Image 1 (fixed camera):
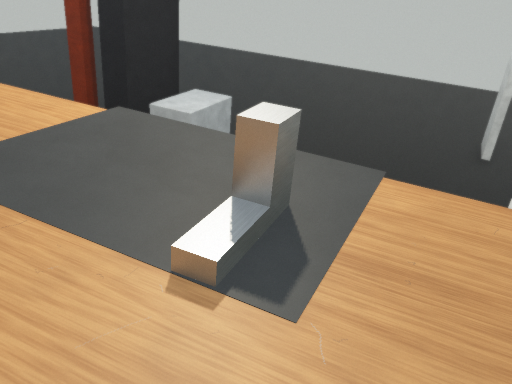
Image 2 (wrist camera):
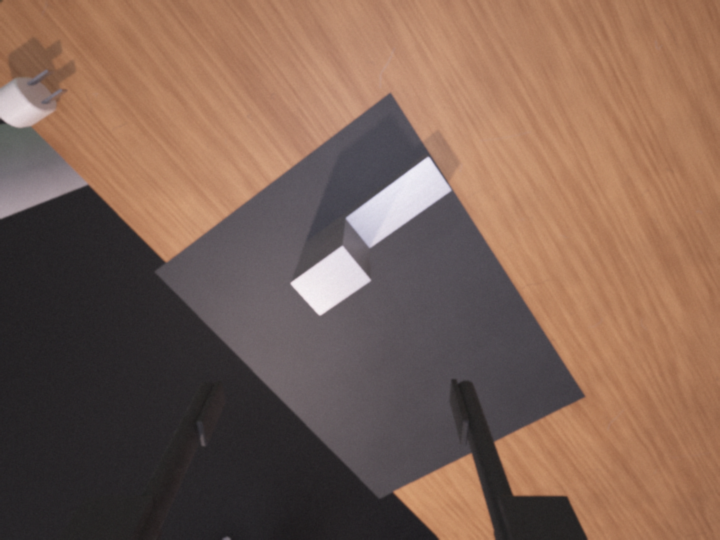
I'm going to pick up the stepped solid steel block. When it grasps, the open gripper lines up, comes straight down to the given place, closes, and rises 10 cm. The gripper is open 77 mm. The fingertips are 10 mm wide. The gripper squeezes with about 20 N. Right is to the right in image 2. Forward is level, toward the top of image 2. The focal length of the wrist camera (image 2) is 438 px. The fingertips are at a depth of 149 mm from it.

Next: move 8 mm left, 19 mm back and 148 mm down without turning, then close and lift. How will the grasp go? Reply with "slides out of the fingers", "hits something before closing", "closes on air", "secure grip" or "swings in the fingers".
secure grip

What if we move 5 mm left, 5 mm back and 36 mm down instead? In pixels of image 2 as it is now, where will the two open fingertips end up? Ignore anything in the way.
(239, 343) and (421, 341)

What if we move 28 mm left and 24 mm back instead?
(155, 442) and (367, 441)

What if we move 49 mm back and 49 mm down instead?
(265, 405) and (423, 404)

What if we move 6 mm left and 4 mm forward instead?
(205, 381) and (434, 380)
